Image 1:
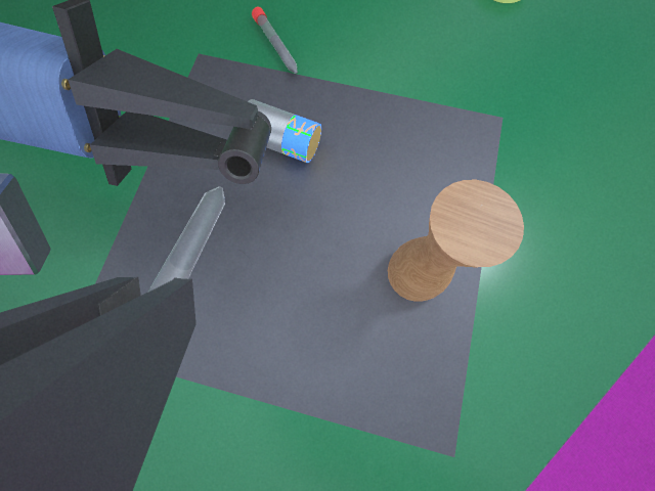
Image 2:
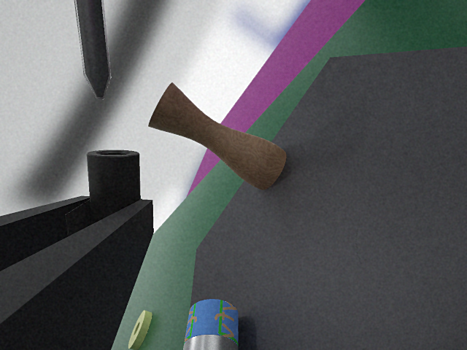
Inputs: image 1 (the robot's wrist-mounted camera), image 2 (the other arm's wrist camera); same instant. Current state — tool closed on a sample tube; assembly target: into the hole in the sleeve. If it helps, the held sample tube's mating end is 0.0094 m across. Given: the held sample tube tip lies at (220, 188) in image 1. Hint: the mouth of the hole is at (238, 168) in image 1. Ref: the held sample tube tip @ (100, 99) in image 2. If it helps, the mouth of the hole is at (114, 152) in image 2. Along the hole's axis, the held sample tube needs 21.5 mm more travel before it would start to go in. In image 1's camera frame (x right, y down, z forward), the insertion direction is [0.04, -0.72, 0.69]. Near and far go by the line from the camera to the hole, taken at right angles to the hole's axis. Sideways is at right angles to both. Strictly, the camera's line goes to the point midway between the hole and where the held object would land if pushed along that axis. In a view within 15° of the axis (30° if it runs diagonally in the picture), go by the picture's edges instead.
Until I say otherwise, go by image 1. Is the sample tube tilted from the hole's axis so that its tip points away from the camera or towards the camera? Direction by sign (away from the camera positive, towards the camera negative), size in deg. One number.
+0.7
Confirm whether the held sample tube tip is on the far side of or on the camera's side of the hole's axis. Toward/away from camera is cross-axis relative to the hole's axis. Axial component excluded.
camera's side
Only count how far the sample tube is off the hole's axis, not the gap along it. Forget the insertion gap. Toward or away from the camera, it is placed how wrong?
Too much toward the camera
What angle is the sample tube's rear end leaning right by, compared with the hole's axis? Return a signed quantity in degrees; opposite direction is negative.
-3.5
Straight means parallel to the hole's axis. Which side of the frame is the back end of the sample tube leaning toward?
Left
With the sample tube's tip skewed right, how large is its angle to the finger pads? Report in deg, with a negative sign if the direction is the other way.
+5.1
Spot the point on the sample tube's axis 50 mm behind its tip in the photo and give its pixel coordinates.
(176, 271)
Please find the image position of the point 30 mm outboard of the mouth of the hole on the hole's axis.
(223, 206)
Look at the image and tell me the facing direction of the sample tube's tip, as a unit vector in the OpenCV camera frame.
[0.09, -0.69, 0.72]
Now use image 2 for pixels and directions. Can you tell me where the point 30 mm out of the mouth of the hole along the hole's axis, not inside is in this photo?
(110, 78)
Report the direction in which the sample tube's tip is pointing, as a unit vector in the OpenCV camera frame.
[-0.03, 0.96, 0.27]
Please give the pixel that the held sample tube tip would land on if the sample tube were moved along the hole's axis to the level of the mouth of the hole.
(103, 153)
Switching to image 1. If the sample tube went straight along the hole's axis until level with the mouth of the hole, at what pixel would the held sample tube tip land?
(231, 162)
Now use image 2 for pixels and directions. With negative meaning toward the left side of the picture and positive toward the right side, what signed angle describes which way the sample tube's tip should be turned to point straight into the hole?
-2.9°
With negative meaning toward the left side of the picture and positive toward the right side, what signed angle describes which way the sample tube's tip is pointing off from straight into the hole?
+2.9°
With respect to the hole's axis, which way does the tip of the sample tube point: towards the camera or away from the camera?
away
